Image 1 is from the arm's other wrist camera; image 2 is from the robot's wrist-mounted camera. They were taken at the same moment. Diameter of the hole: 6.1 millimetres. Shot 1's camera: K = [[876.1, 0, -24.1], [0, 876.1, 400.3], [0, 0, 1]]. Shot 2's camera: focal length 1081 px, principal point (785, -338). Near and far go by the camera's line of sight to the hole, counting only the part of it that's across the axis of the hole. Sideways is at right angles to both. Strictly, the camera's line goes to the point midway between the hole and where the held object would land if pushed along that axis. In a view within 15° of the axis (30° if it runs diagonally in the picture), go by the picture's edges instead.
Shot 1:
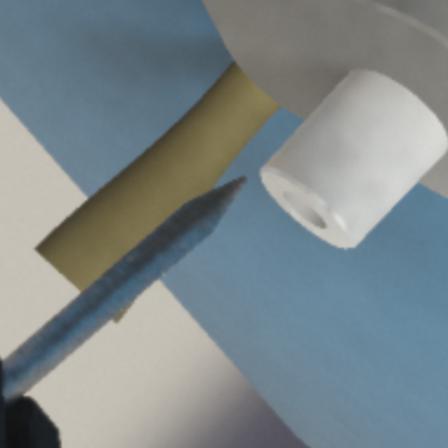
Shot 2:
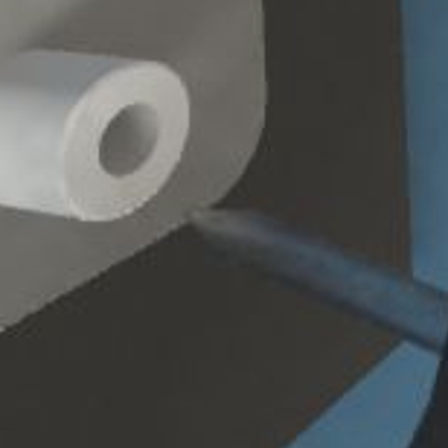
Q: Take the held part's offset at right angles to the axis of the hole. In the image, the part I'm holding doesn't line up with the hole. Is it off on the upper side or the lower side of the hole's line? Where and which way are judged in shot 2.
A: lower

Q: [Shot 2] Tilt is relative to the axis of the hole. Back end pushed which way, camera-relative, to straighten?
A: Toward the camera.

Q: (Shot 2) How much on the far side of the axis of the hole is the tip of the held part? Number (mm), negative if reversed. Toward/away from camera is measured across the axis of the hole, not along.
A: 6.8

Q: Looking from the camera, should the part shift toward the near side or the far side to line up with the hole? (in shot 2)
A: Near side

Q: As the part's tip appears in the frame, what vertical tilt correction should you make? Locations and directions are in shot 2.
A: Tip tilted down

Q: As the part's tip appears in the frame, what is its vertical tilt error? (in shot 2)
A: Tip tilted up
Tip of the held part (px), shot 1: (245, 177)
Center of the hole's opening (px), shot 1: (304, 210)
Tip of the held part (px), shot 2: (186, 212)
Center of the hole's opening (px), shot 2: (130, 139)
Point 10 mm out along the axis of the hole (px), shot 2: (216, 151)
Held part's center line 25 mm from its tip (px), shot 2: (412, 310)
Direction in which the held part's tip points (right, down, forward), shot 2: [-0.93, -0.16, 0.32]
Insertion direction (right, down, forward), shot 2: [-0.94, 0.04, 0.33]
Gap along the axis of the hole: 2.5 mm
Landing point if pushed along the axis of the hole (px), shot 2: (166, 208)
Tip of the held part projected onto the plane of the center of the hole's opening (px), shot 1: (262, 159)

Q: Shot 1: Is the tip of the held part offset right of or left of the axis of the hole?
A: Left

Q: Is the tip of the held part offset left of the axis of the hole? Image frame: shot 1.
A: Yes
